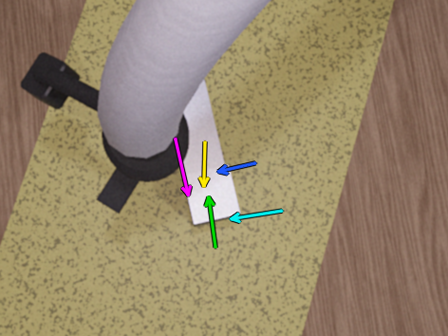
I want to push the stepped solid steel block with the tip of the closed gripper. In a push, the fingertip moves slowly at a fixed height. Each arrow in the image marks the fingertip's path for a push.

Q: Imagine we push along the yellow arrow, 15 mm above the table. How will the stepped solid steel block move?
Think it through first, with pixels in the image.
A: The push goes from (204, 142) to (203, 185).
In the image, it goes mostly down.
The center of mass is at (204, 173).
The push's line passes through the center of mass.
Pushing down, through the center of mass, slides it with almost no turn.
Answer: It slides along with almost no turn.
